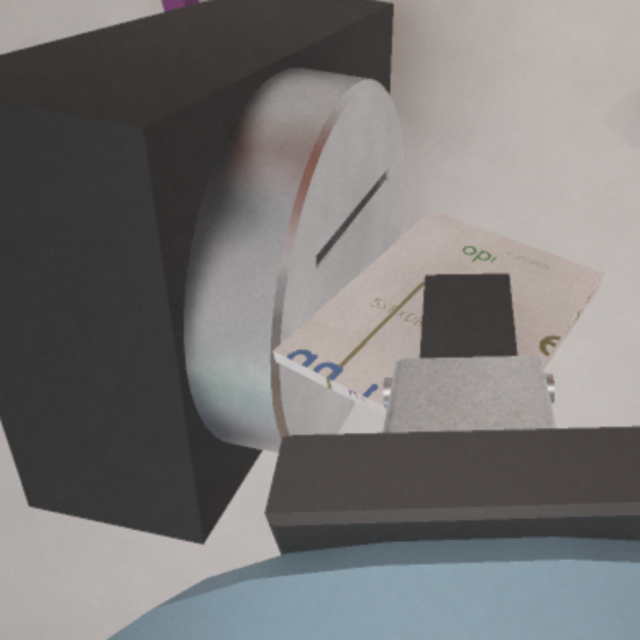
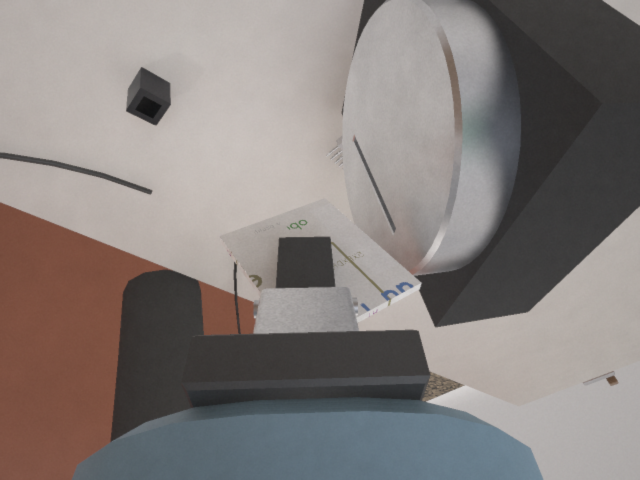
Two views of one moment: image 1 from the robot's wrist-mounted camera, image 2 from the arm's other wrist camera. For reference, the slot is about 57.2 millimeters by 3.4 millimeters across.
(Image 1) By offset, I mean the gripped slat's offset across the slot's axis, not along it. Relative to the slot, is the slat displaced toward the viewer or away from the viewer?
Toward the viewer
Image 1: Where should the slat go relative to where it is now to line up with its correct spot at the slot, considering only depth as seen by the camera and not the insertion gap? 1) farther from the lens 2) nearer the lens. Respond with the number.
1
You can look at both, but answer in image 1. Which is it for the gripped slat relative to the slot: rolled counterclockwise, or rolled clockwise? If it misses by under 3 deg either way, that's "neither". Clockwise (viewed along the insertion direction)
counterclockwise
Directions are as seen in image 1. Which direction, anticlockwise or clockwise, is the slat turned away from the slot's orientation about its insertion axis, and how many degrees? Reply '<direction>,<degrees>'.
anticlockwise,11
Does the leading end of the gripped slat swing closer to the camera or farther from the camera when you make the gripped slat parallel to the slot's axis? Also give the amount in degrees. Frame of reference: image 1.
closer, 17 deg
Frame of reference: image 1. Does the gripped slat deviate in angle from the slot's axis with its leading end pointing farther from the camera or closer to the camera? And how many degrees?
farther, 17 deg
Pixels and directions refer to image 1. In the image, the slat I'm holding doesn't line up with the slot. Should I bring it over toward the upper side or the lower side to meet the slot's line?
upper
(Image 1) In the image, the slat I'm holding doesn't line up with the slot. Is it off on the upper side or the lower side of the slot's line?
lower
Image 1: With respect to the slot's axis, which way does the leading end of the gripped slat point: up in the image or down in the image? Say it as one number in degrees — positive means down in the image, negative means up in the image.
-10
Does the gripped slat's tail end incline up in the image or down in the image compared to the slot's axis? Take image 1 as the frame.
down
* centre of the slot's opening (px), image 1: (356, 213)
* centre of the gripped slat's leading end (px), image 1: (362, 276)
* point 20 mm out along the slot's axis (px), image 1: (429, 226)
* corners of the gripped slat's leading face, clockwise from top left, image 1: (272, 350), (431, 209), (431, 219), (275, 360)
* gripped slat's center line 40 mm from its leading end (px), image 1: (518, 343)
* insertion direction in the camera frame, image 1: [-0.98, -0.18, 0.07]
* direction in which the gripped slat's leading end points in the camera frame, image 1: [-0.87, -0.34, 0.35]
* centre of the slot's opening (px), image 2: (371, 180)
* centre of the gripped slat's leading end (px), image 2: (367, 238)
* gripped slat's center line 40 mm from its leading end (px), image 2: (274, 279)
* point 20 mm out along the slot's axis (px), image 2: (327, 183)
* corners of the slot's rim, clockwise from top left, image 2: (354, 135), (395, 228), (392, 234), (352, 141)
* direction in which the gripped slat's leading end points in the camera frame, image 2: [0.83, -0.34, 0.44]
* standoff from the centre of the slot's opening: 11.6 mm
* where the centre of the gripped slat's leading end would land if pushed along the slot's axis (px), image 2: (395, 235)
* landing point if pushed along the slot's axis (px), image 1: (313, 267)
